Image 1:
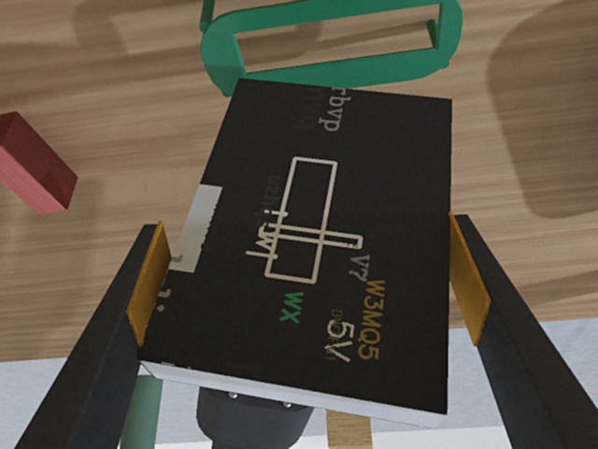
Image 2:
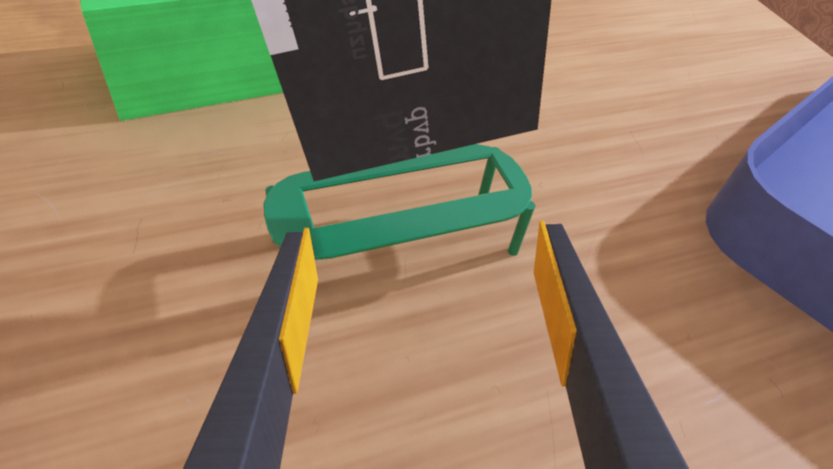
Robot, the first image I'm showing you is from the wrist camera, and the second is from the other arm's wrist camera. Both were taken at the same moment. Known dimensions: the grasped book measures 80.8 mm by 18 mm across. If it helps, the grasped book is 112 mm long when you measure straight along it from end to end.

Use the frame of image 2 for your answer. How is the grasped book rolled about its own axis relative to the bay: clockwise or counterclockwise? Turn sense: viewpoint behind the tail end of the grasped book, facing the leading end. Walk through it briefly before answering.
Across its leading end, its midline runs from (310, 163) to (529, 113)
Matched to the bay, that would run from (313, 173) to (524, 105)
So it's rolled about 7° clockwise
So: clockwise

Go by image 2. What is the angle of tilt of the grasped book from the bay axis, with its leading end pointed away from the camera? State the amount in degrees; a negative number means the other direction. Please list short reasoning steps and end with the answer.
If it were straight, the grasped book would be seen about 50° from end-on
It's seen about 45° from end-on
Its tail end leans 50 - 45 = 5° towards the camera, so its leading end points away from the camera
So: +5

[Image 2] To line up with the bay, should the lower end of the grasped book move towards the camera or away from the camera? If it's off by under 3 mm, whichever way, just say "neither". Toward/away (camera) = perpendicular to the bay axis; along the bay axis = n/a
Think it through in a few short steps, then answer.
Image 2: leading end at (421, 138), bay at (409, 187)
Image 1: leading end at (341, 105), bay at (337, 42)
Let g be the gap along the axis, d the offset away from image 2's camera, and s the offset to the right in image 2
s ≈ 2.0 mm
In image 2 it looks 18.0 mm out along the axis: 0.71 g + 0.71 d = 18.0
In image 1 it looks 23.3 mm out along the axis: 0.57 g - 0.74 d + 0.36 s = 23.3
Solving: g = 31.6 mm, d = -6.2 mm
So: away
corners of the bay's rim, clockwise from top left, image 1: (234, 35), (440, 5), (436, 49), (246, 75)
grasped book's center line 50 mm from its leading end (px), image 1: (322, 208)
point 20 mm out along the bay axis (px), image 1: (340, 72)
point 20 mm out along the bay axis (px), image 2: (414, 150)
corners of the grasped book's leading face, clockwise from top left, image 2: (307, 146), (521, 97), (537, 130), (313, 182)
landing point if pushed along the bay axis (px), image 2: (412, 199)
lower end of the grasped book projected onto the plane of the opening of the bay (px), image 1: (336, 55)

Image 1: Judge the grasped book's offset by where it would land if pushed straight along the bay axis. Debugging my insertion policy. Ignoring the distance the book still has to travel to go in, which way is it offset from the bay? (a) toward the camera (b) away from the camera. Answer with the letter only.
b

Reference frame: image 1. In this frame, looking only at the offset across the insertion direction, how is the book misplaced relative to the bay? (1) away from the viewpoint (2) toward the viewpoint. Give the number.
1
